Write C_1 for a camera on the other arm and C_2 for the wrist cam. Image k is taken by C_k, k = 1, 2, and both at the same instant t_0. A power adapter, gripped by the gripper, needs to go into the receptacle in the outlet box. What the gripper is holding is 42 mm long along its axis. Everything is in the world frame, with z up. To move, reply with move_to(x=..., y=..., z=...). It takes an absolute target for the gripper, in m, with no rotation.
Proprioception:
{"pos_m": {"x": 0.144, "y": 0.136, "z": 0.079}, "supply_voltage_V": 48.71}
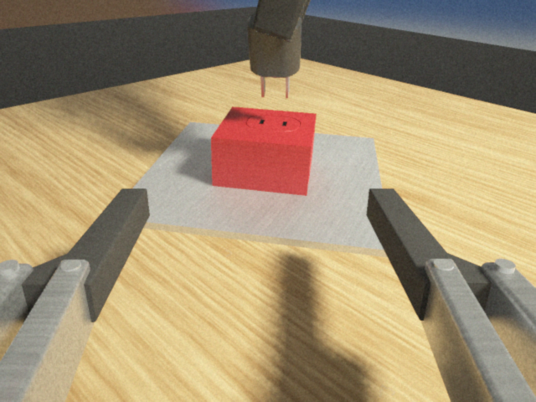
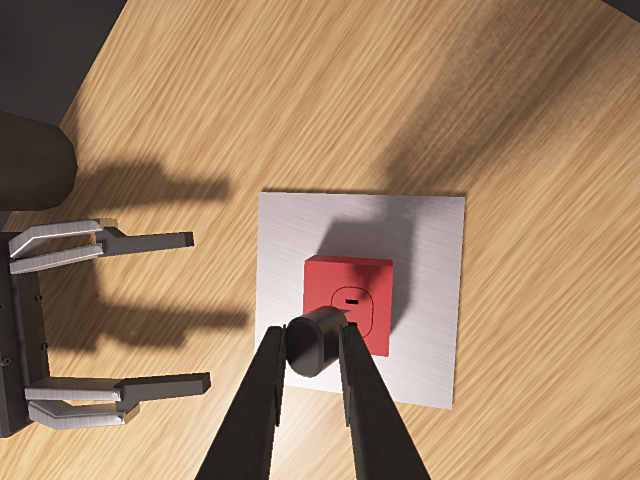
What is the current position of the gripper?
{"x": 0.144, "y": 0.136, "z": 0.079}
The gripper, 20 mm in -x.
move_to(x=0.124, y=0.136, z=0.079)
